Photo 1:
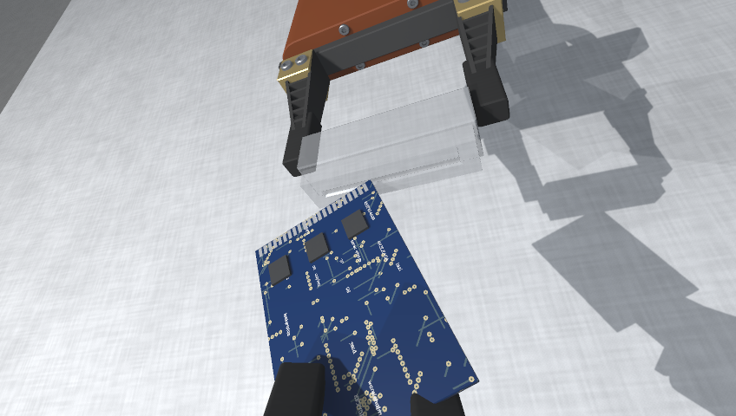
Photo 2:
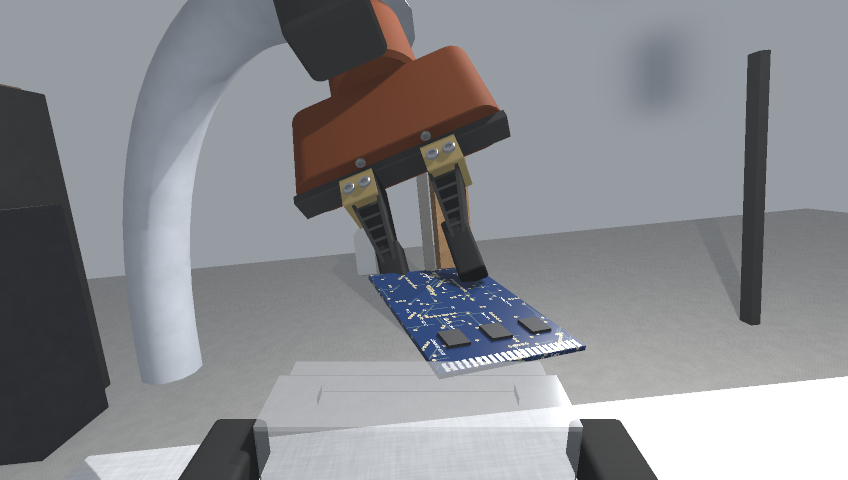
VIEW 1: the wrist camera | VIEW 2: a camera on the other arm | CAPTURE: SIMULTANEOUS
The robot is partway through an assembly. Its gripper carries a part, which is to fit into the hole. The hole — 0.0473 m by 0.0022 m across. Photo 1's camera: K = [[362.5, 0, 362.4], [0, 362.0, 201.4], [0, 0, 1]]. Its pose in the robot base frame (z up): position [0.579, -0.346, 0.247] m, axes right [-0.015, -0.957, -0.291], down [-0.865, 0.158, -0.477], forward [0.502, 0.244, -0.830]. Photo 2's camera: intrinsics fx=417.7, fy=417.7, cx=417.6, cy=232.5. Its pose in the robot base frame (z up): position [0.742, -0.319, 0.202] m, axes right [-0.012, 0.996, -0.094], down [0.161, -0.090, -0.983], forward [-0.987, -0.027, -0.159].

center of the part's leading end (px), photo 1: [312, 216]
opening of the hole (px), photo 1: [388, 178]
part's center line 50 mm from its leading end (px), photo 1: [357, 356]
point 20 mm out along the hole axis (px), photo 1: [389, 228]
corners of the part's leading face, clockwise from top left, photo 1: [256, 250], [368, 179], [370, 182], [259, 252]
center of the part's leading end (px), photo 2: [518, 361]
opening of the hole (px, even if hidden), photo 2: [418, 386]
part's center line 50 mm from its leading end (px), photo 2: [440, 288]
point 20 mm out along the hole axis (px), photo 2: [418, 342]
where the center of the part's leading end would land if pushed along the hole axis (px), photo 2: [527, 383]
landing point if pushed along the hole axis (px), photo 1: [315, 195]

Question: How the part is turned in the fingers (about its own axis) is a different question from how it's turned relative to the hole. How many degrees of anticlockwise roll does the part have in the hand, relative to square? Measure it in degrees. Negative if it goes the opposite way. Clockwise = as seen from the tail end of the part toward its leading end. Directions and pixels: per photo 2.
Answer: 27

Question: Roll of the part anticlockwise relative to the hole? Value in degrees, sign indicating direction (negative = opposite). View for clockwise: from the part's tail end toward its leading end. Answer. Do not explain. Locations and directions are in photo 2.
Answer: 3

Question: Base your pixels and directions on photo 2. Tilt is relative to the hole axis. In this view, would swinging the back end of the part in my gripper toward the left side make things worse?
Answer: Yes

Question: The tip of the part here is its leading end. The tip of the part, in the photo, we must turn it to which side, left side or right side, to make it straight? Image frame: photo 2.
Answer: left

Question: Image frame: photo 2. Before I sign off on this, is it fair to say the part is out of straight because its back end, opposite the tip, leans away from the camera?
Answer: No

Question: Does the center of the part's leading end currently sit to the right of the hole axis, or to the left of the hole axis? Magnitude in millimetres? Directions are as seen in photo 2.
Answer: right, 27 mm
